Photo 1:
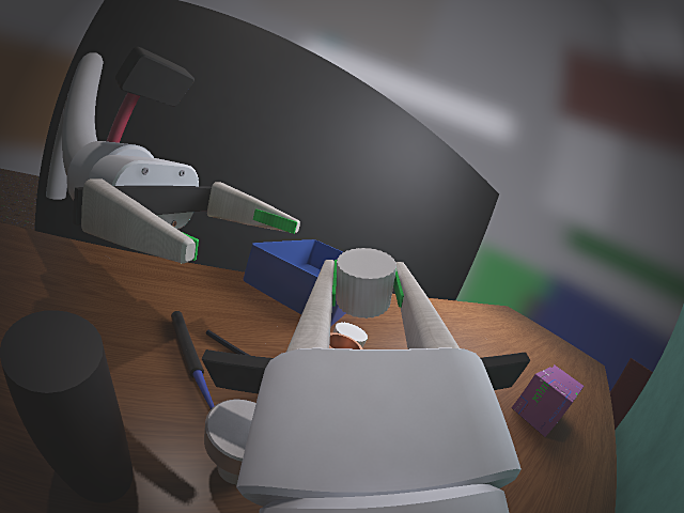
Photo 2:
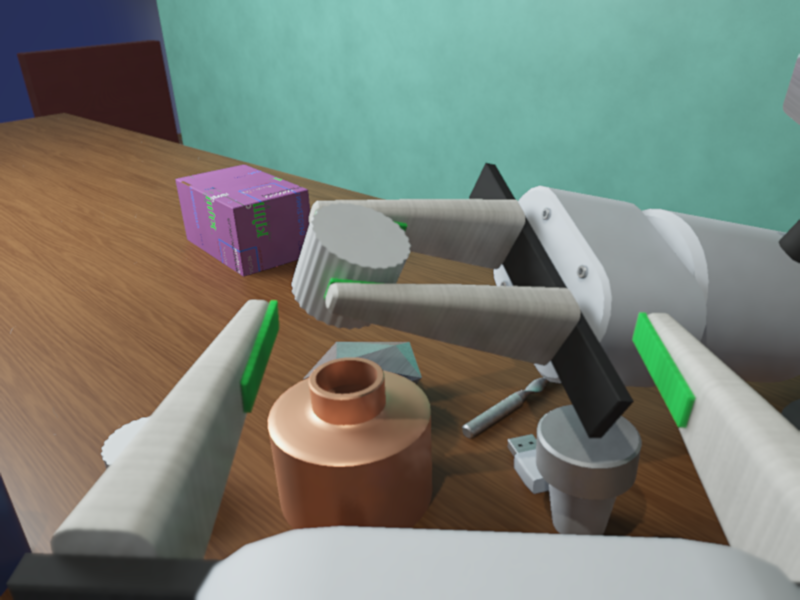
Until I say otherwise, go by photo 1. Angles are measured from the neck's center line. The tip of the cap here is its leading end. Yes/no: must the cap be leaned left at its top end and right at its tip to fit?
no

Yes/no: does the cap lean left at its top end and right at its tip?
yes

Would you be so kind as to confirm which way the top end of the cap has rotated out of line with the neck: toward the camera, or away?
Toward

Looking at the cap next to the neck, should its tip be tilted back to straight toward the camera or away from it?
Its tip should be tilted back toward the camera.

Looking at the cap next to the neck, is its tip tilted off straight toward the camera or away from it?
Its tip is tilted off away from the camera.
